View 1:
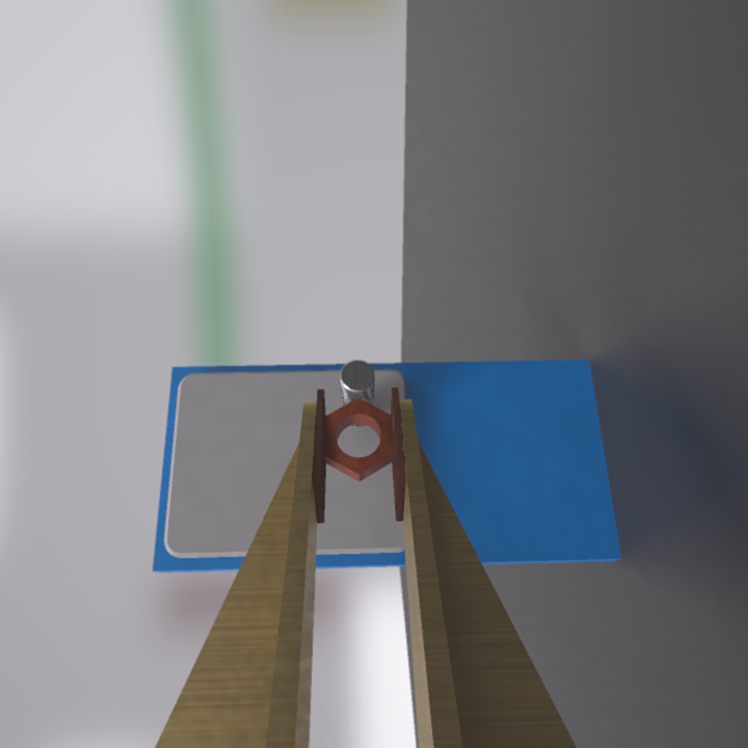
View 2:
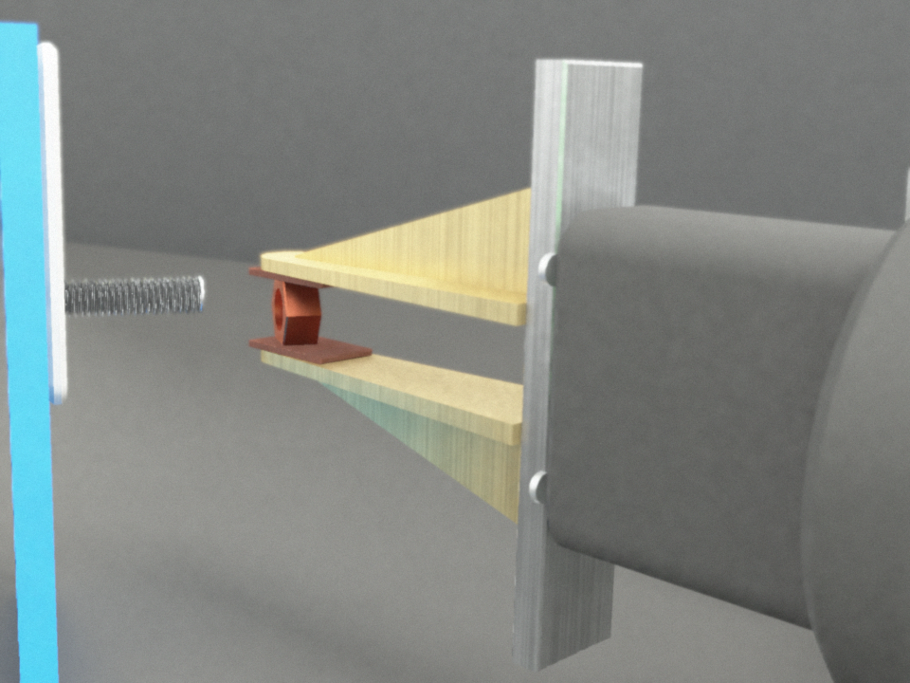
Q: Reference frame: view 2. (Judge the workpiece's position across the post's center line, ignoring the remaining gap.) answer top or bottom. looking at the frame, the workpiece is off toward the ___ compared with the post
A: bottom

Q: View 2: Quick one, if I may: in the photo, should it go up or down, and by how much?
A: Up, 3.3 mm

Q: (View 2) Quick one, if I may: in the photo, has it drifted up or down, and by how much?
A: Down, 3.3 mm

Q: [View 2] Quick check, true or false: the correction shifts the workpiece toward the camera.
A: False

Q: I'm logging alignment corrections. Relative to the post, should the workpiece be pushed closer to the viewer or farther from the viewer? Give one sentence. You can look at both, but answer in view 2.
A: It should be pushed farther from the viewer.

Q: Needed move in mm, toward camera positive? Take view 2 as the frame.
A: -18.9 mm
